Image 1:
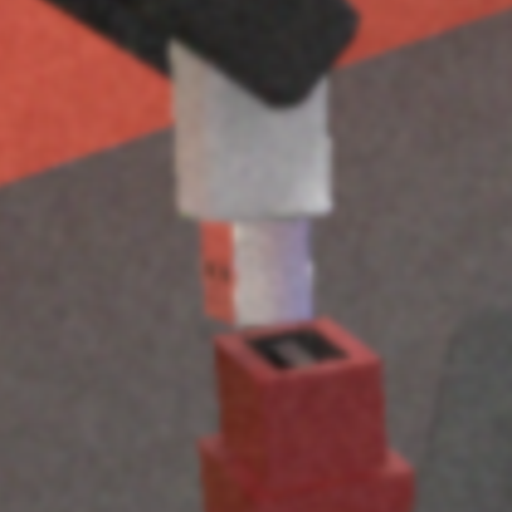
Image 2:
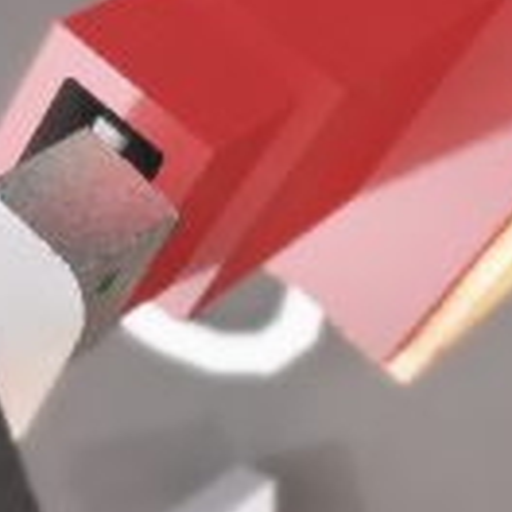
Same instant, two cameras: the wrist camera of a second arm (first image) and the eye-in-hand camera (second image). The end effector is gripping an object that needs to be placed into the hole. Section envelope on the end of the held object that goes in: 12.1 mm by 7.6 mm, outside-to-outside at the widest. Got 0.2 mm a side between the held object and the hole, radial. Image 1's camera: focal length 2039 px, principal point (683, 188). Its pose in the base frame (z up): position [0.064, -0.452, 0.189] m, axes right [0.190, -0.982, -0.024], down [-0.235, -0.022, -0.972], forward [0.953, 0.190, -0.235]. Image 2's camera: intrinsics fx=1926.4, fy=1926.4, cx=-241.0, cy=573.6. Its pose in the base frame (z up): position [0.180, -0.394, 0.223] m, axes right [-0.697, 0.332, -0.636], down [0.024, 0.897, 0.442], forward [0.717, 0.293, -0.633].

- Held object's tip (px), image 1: (258, 318)
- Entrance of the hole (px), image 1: (295, 348)
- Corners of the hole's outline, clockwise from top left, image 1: (239, 338), (313, 325), (354, 357), (276, 371)
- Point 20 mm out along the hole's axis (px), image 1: (281, 154)
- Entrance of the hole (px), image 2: (70, 191)
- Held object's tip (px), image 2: (96, 237)
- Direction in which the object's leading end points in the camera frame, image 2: [0.73, -0.47, 0.50]
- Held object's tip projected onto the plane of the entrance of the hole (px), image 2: (133, 214)
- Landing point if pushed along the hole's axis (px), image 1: (261, 359)

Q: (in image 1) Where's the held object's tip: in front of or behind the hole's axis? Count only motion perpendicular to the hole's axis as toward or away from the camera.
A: In front

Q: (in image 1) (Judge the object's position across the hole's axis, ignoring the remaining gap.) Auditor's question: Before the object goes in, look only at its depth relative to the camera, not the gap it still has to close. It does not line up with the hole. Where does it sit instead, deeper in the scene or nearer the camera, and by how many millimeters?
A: Nearer the camera, 2.8 mm

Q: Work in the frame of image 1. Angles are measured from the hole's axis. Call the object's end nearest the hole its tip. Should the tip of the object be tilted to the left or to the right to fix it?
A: The tip should be tilted to the right.

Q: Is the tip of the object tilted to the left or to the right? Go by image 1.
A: The tip is tilted to the left.

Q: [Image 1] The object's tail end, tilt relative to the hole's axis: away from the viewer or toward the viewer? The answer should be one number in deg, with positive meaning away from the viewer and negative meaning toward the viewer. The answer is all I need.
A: 9
